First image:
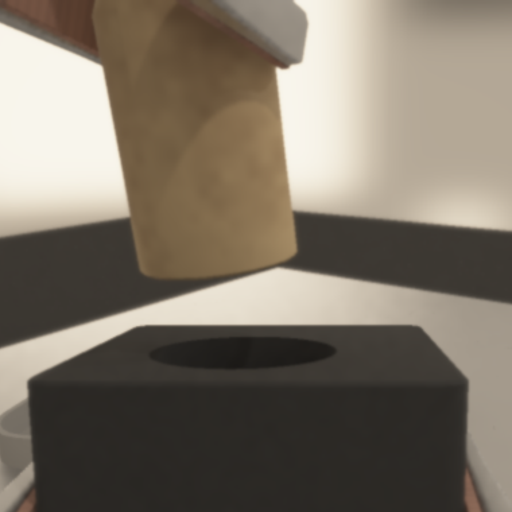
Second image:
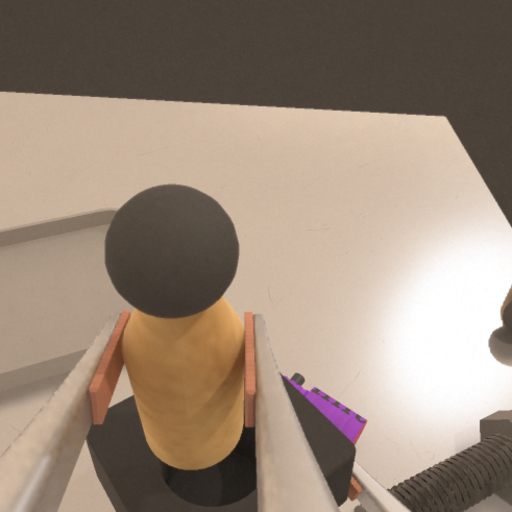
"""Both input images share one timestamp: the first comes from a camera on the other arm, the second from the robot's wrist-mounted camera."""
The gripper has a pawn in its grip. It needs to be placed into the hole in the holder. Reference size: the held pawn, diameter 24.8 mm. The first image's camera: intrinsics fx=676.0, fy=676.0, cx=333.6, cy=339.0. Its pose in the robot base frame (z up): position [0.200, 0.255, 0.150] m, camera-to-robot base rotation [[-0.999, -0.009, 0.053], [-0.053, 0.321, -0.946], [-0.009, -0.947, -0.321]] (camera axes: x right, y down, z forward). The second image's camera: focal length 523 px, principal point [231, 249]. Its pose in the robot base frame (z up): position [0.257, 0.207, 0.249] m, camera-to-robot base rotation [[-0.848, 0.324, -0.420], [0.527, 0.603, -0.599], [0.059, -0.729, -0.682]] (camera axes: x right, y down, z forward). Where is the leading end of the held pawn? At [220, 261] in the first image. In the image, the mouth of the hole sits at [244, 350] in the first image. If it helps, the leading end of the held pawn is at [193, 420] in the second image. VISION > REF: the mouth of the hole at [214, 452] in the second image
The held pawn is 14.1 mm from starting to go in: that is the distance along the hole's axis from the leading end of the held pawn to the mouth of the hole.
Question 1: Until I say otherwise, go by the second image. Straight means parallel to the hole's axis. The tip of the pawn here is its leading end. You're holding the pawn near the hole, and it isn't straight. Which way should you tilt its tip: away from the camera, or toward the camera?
toward
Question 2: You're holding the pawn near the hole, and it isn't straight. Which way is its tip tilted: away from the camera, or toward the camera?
away
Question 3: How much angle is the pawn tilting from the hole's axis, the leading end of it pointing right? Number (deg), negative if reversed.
0
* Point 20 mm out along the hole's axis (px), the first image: [241, 223]
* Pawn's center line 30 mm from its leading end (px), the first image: [189, 59]
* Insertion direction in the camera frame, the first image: [0.00, 0.99, 0.16]
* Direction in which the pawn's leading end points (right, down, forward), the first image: [0.09, 0.94, 0.32]
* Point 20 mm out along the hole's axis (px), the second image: [210, 404]
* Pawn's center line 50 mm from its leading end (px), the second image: [178, 294]
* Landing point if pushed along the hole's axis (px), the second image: [197, 454]
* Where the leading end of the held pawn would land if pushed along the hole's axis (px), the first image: [222, 348]
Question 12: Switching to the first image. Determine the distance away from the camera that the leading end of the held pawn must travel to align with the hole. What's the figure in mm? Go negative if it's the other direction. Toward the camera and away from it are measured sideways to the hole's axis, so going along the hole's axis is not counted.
-3
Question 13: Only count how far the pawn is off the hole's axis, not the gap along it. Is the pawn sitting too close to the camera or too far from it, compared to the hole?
Too far
